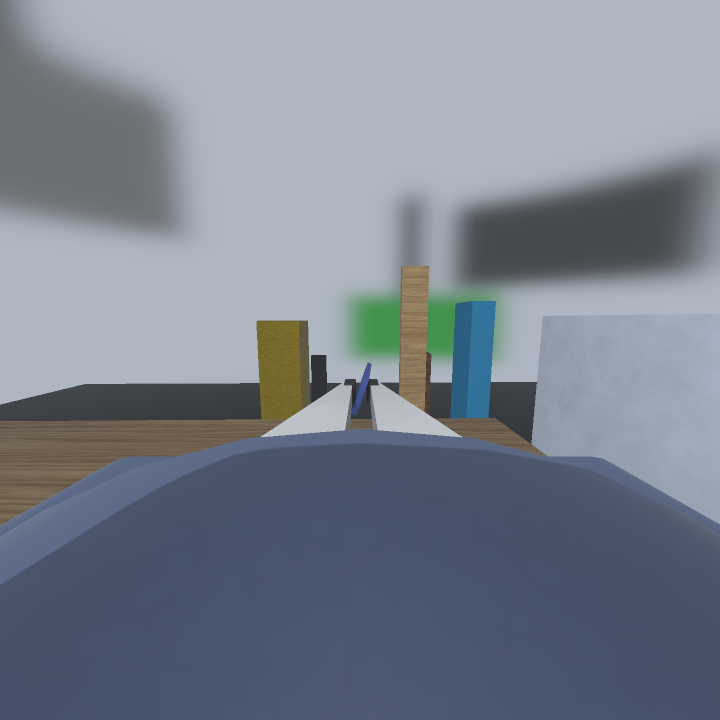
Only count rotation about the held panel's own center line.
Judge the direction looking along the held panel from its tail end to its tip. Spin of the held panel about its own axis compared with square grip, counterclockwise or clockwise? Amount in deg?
19° clockwise
